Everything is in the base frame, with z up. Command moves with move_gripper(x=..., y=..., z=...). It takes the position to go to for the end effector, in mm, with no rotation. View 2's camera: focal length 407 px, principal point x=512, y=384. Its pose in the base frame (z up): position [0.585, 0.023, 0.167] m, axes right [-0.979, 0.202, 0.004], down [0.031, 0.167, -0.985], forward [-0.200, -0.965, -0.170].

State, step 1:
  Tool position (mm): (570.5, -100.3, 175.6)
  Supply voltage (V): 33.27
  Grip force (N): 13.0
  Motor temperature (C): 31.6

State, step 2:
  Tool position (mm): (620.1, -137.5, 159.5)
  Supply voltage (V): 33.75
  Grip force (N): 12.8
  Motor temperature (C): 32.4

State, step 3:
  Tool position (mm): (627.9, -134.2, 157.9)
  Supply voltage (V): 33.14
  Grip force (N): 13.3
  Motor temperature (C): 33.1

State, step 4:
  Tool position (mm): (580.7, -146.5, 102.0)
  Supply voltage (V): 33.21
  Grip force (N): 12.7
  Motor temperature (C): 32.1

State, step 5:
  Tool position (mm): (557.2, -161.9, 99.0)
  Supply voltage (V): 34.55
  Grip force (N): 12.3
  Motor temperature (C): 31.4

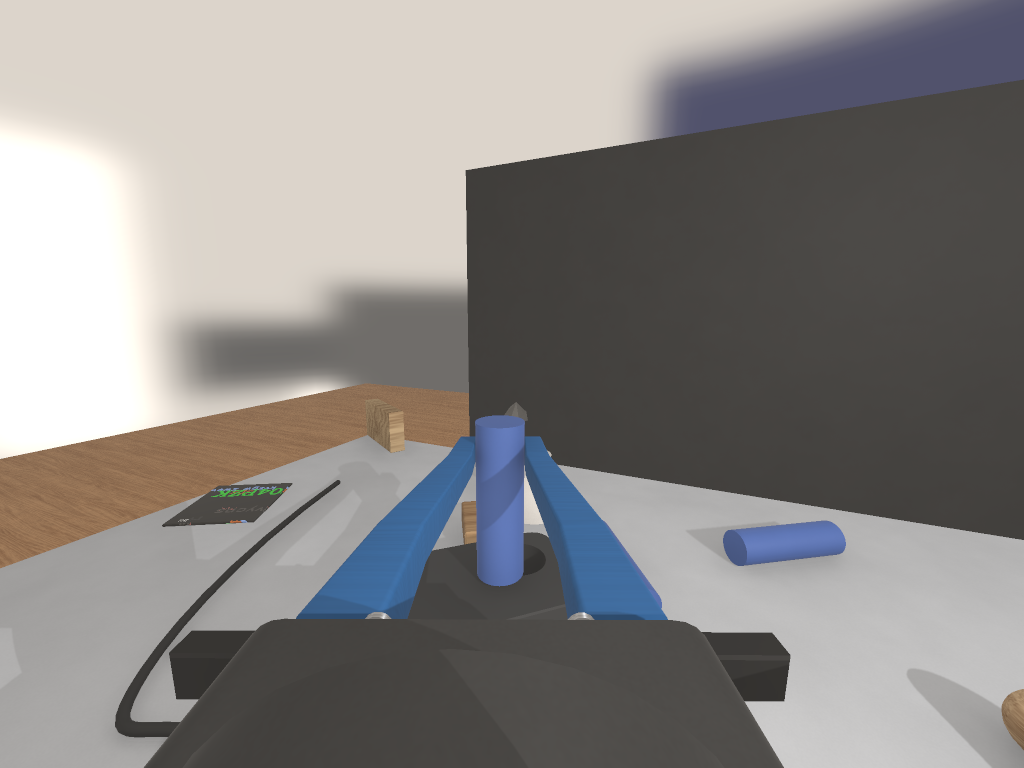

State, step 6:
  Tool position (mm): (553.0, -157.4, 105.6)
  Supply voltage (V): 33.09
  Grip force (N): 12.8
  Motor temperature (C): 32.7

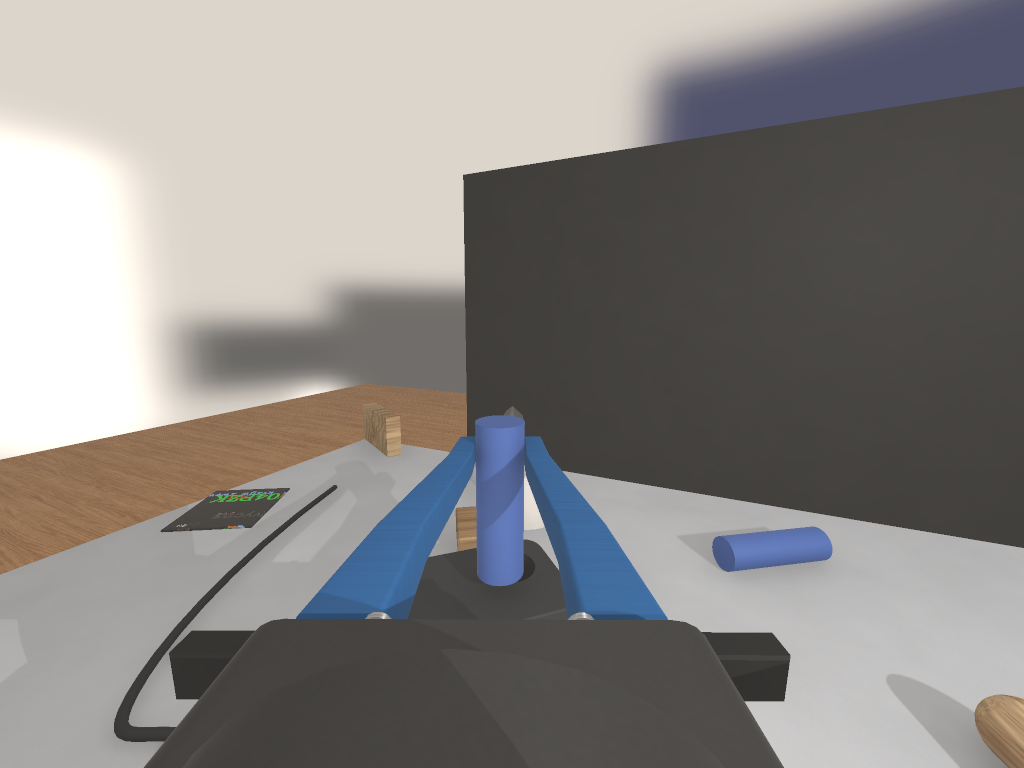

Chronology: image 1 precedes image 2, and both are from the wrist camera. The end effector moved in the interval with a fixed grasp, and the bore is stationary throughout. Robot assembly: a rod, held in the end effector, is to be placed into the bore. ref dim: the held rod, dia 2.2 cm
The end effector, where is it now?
(553.0, -157.4, 105.6)
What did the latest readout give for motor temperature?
32.7 C
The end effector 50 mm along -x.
move_gripper(x=503.0, y=-157.4, z=105.6)
